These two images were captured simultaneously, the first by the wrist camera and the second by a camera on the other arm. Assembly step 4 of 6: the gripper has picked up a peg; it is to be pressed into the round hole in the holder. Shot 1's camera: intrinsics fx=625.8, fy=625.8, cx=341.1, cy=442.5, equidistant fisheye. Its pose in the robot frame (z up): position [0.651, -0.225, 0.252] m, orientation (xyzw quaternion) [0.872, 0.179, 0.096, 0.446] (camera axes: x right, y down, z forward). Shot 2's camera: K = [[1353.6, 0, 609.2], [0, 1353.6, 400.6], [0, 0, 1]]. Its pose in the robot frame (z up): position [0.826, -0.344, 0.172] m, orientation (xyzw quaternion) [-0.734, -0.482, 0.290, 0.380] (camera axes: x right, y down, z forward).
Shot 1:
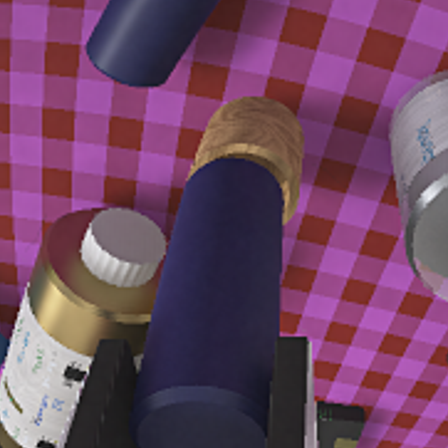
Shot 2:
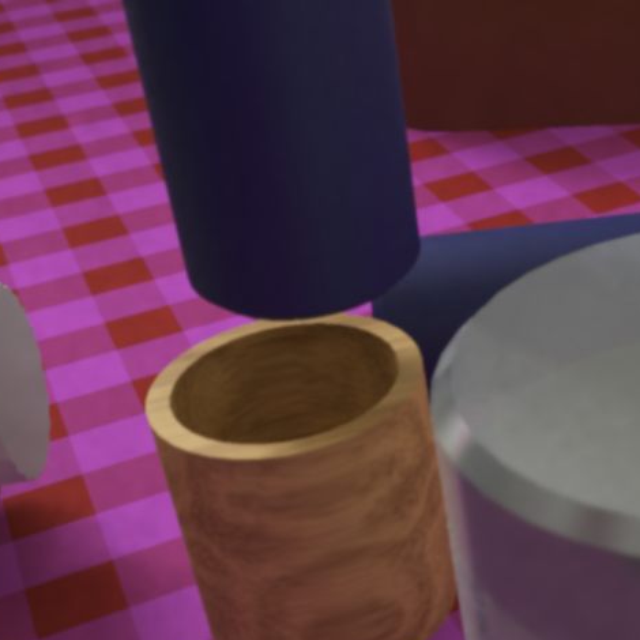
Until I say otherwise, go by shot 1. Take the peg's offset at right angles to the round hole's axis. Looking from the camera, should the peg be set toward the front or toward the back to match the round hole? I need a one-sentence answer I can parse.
It should be set toward the back.
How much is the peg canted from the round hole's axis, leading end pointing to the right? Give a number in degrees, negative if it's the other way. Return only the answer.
-2
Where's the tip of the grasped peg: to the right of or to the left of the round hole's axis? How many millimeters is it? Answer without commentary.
left, 2 mm
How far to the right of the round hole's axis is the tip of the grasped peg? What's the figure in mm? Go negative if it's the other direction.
-2
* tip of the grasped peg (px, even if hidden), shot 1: (233, 198)
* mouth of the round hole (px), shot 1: (242, 193)
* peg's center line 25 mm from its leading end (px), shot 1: (226, 247)
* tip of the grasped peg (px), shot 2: (307, 269)
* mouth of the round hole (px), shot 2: (285, 379)
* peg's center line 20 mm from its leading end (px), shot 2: (282, 126)
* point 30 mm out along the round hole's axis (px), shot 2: (239, 170)
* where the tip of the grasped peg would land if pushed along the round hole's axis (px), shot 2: (325, 358)
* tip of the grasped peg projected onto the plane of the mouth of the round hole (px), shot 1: (239, 175)
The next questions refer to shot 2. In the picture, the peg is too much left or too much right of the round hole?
Too much right
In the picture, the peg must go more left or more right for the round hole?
More left
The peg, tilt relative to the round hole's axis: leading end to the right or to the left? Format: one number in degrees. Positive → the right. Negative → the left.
-1
